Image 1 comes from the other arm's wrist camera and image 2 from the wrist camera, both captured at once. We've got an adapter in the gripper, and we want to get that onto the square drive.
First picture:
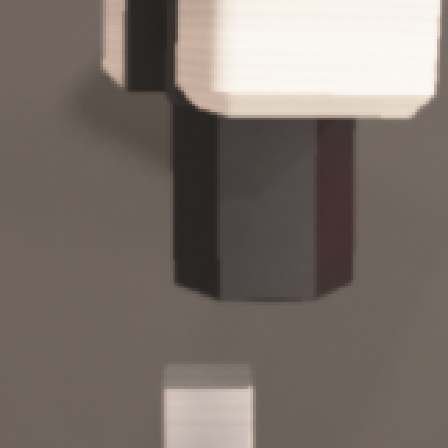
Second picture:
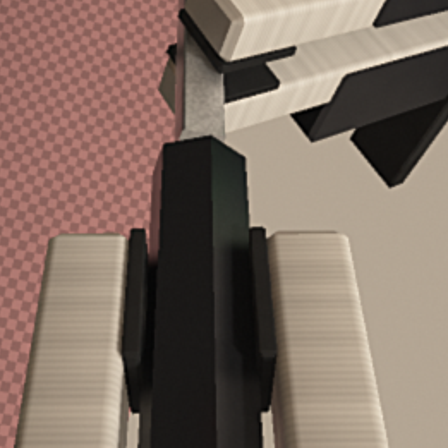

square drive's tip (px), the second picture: (199, 146)
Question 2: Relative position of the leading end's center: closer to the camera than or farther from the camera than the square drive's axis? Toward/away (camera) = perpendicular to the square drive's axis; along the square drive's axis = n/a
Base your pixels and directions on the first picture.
farther
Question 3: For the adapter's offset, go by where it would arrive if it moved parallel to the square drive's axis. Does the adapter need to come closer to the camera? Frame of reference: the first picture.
Yes.
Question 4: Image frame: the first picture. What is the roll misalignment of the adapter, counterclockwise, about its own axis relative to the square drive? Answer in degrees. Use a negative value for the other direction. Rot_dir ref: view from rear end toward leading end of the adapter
0
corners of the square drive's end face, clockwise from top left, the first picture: (165, 364), (250, 363), (253, 388), (162, 389)
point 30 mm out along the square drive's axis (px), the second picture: (199, 351)
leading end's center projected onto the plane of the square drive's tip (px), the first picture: (263, 370)
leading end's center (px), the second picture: (198, 163)
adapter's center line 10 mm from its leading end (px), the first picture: (263, 146)
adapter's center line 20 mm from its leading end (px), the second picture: (198, 303)
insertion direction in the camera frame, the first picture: [0.01, 0.98, 0.18]
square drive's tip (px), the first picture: (208, 375)
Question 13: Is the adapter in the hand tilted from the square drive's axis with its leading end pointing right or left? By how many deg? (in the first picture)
0°
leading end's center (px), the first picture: (263, 285)
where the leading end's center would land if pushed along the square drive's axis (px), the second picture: (198, 127)
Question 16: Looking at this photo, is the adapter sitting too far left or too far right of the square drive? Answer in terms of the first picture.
It's sitting too far right.
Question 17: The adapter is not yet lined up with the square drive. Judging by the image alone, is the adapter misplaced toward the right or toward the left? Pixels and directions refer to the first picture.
Toward the right
